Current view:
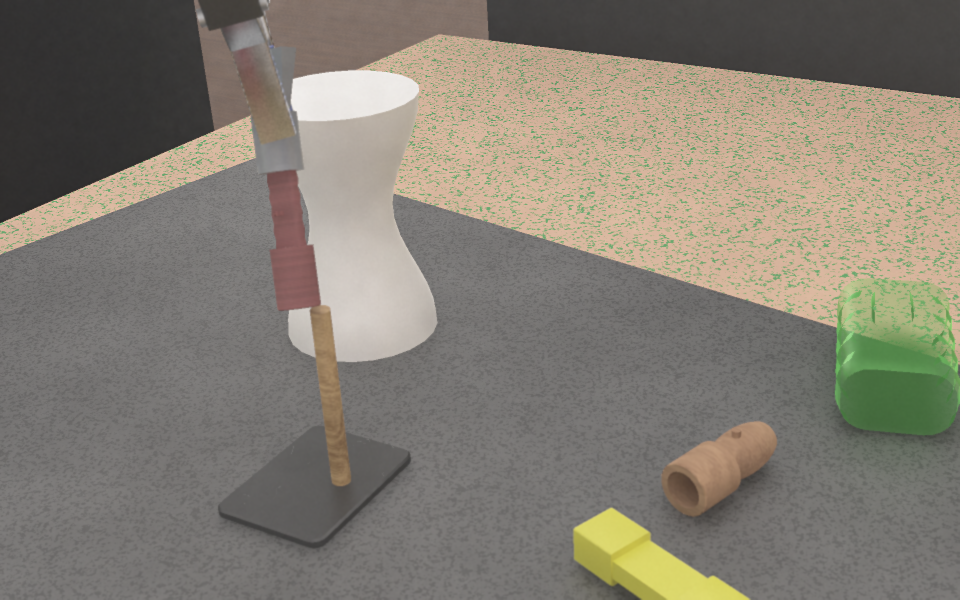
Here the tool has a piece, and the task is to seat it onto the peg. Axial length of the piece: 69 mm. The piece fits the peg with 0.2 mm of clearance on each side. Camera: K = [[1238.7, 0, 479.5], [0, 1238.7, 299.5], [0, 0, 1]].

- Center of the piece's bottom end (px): (299, 307)
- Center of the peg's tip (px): (319, 309)
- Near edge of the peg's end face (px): (320, 314)
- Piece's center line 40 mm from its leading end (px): (279, 160)
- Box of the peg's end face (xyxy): [309, 304, 330, 314]
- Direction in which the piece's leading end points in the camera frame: [0.12, 0.99, 0.07]
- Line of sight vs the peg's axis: 63°
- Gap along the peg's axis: 2.4 mm
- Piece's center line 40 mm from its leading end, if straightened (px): (280, 169)
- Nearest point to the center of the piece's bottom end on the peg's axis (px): (319, 301)
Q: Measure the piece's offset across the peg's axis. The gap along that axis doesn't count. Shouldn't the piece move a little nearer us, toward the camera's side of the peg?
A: No
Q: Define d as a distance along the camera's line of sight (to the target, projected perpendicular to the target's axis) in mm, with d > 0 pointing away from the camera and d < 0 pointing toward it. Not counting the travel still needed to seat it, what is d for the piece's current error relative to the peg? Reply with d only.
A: -2.1
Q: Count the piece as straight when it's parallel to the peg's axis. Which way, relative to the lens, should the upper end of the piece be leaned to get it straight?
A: Toward the lens
